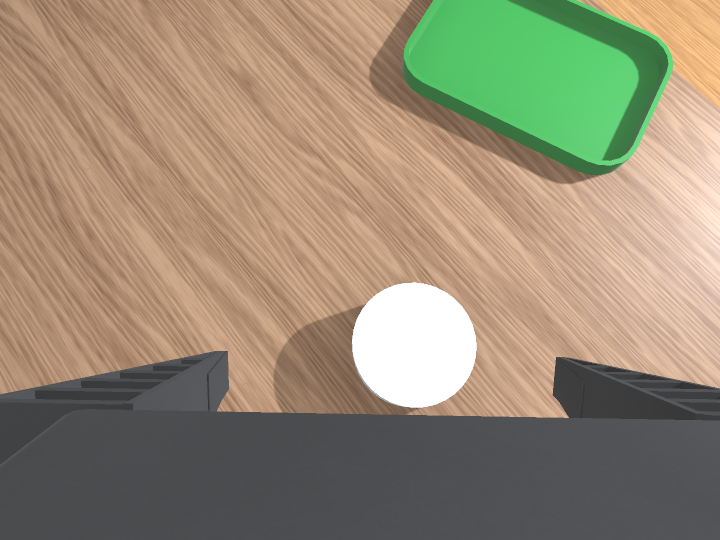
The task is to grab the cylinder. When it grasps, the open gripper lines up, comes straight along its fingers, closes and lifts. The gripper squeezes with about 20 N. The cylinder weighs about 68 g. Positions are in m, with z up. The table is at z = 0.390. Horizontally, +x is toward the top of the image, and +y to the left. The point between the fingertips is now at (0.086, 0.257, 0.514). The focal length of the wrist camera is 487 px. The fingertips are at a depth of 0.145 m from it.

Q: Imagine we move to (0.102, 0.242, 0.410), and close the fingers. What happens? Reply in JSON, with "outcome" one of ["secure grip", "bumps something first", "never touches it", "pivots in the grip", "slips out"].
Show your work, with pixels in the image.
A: Open fingertips: (310, 351) and (499, 355)
Their height above the table: 0.020 m
Way in: clear.
The fingers overlap it by 0.008 m from their tips.
Width at the pads: 0.062 m
Once gripped, the pads press on it head-on.
Weight: about 68 g
Center of mass: (411, 345)
The pads can hold that.
Answer: {"outcome": "secure grip"}

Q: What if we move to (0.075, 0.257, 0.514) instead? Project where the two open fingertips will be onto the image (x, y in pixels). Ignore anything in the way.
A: (225, 407) and (557, 413)

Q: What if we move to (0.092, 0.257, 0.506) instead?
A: (236, 352) and (542, 358)

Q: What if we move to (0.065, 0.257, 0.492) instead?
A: (240, 439) and (535, 445)

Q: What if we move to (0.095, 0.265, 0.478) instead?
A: (232, 350) and (492, 355)

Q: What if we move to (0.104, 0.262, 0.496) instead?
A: (228, 320) and (511, 325)
